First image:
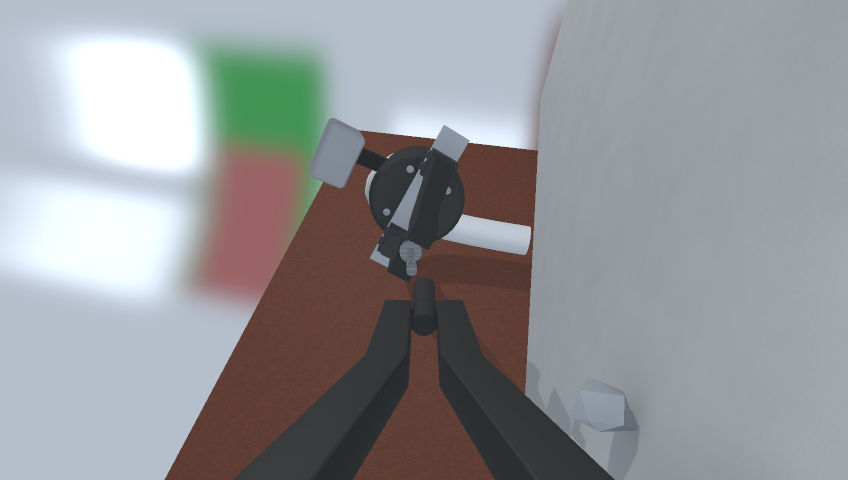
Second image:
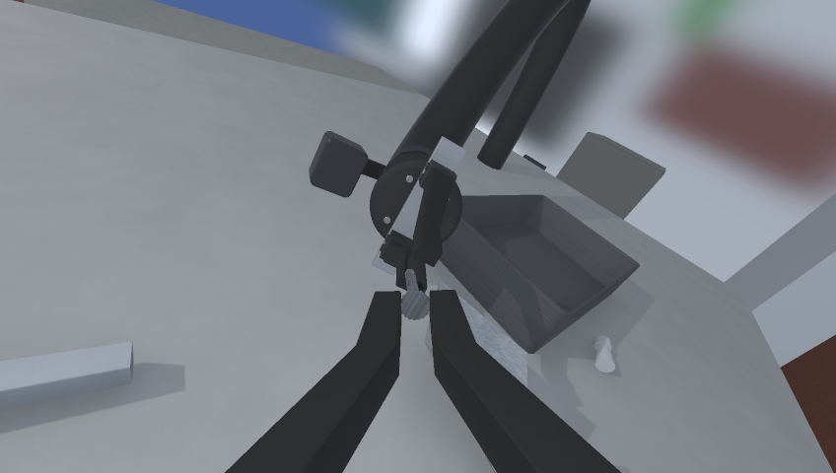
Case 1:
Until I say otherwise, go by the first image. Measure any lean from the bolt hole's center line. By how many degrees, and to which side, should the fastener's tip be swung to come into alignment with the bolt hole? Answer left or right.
3 degrees, left
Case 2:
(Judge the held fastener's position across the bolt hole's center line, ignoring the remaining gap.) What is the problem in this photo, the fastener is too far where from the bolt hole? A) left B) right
A
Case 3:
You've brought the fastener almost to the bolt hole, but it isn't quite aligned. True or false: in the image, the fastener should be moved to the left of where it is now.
False
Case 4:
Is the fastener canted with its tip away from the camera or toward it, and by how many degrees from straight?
Tip toward the camera, 4°
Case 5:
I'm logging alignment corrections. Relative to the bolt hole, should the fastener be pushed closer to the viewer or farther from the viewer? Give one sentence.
It should be pushed farther from the viewer.
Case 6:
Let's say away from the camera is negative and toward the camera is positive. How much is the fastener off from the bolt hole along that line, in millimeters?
+5.5 mm
